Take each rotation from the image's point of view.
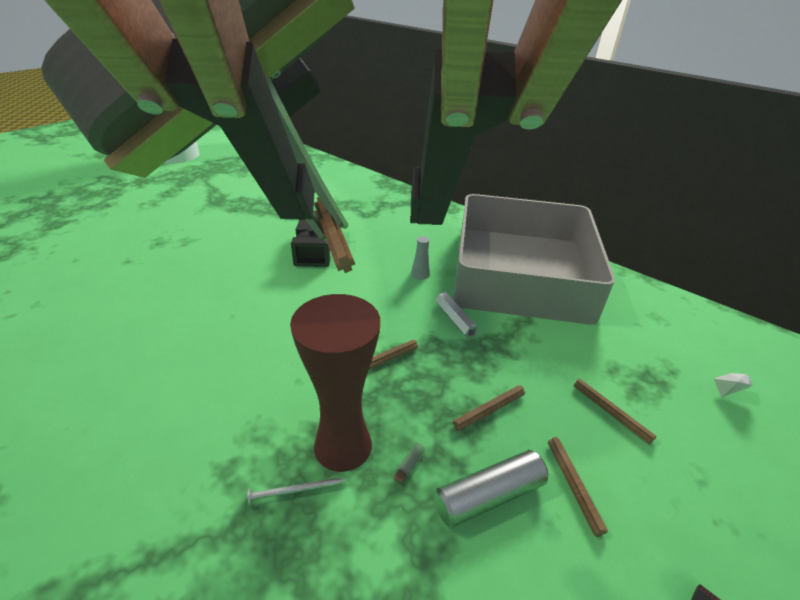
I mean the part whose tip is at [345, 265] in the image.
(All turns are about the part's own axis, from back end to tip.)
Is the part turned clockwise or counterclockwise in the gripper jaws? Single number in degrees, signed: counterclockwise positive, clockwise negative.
-16.2
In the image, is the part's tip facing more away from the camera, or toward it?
toward
